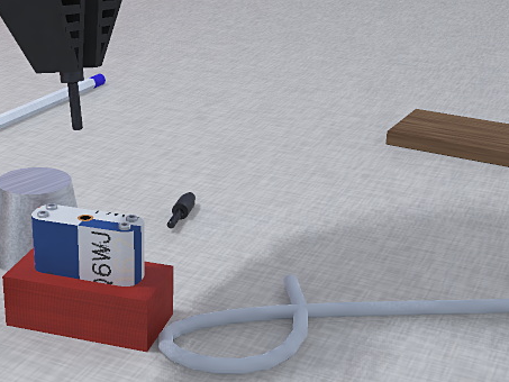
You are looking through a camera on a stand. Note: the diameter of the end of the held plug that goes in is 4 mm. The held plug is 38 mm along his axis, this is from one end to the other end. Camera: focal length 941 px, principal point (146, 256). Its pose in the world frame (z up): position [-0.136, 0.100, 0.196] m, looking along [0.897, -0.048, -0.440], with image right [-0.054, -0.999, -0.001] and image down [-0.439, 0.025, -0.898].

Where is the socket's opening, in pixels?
(85, 217)
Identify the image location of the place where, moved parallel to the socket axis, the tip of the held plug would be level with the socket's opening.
(81, 221)
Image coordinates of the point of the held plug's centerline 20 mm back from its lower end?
(71, 75)
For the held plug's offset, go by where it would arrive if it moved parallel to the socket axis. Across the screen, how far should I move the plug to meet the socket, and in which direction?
1.8 mm to the right
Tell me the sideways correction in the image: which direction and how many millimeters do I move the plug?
Right, 1.8 mm
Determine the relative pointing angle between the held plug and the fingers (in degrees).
0°
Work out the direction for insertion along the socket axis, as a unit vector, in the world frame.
[0.00, 0.00, -1.00]
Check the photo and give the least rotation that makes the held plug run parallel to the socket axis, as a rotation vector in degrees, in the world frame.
[5, -10, 0]
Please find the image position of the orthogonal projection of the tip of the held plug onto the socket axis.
(82, 127)
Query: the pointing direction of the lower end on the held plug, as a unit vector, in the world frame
[-0.18, -0.08, -0.98]
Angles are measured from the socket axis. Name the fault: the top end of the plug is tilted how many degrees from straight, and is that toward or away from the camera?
10 degrees away from the camera
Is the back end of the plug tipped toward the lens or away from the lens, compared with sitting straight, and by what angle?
Away from the lens, 10°
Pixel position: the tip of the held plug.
(77, 129)
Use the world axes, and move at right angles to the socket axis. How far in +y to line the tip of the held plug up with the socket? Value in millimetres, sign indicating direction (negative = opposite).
-1.7
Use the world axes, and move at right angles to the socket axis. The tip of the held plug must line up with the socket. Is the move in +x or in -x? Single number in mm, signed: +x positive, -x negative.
3.0
